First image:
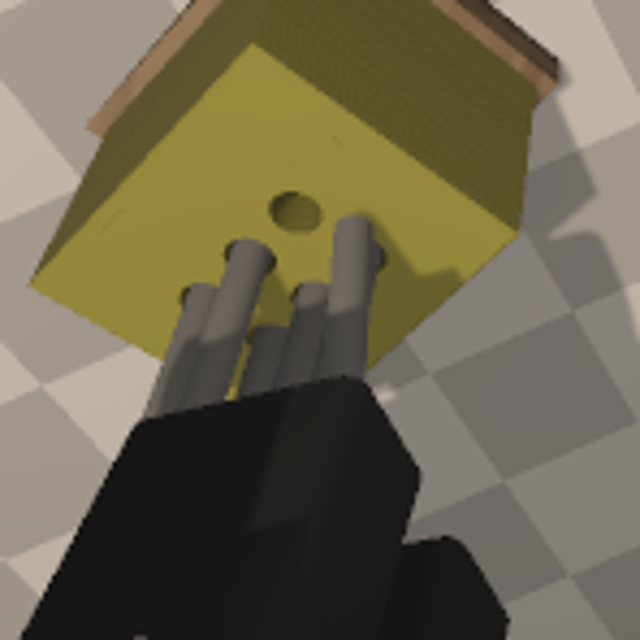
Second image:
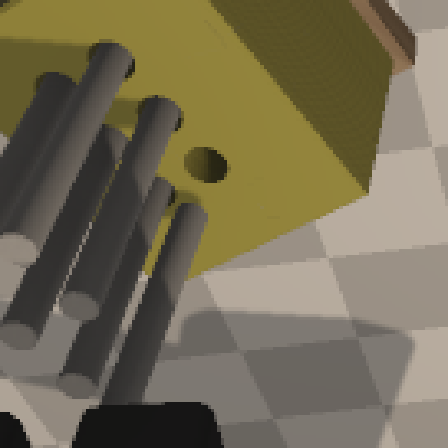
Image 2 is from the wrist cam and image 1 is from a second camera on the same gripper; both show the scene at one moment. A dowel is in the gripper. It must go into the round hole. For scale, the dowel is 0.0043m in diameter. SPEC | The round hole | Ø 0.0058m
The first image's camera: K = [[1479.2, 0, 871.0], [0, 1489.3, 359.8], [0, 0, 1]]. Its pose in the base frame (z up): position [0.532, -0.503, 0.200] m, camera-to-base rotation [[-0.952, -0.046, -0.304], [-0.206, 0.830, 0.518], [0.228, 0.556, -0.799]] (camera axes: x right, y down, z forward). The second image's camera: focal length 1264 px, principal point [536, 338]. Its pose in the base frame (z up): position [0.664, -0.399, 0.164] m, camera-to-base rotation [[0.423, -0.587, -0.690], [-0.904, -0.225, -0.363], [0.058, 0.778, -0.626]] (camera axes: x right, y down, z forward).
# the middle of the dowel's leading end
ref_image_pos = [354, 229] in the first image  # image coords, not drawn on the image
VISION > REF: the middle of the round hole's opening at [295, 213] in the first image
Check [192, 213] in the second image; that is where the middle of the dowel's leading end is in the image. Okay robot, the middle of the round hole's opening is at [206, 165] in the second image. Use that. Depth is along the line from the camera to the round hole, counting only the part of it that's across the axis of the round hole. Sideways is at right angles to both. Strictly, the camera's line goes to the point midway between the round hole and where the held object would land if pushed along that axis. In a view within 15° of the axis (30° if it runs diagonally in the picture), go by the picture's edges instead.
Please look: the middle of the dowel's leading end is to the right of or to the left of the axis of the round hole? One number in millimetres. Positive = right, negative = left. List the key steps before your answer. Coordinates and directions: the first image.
Tip at [354, 229], round hole at [295, 213]
Gap along the axis ≈ 2.3 mm
Pushed straight in, it lands at [357, 217]
Its miss has a component of 60.2 px right
Scale that way ≈ 9.28 px/mm
Offset = 60.2 / 9.28 = 6.5 mm
=> 6.5
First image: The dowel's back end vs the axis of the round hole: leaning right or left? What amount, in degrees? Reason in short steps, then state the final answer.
Tip at [354, 229]
20 mm back along its center line: [346, 344]
If it were straight, that would be at [325, 341]
The difference has a component of 20.3 px right
At about 10.12 px/mm, that's 20.3 / 10.12 = 2.0 mm
Its back end leans asin(2.0 / 20) = 6° that way, so its tip points left
=> 6° right
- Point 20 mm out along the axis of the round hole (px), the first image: [261, 323]
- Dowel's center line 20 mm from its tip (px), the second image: [151, 322]
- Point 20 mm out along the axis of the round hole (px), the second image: [171, 262]
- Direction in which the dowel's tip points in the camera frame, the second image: [0.07, -0.74, 0.66]
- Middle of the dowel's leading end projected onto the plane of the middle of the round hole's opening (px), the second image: [196, 202]
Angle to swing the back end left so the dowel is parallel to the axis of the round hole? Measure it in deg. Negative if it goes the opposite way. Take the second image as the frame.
-1
